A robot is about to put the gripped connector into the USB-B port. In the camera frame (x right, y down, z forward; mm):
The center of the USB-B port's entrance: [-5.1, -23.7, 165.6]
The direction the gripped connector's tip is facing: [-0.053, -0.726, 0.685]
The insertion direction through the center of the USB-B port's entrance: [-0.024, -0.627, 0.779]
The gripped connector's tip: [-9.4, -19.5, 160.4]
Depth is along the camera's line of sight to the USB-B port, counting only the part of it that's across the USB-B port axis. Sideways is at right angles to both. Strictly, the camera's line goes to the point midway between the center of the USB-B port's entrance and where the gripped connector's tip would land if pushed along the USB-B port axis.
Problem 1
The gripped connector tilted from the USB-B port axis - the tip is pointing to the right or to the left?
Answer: Left

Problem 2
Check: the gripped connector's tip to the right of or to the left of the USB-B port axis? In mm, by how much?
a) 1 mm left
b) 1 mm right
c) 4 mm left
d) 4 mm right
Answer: c

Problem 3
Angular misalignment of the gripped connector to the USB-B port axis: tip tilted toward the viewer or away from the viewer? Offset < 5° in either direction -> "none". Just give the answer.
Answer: Toward
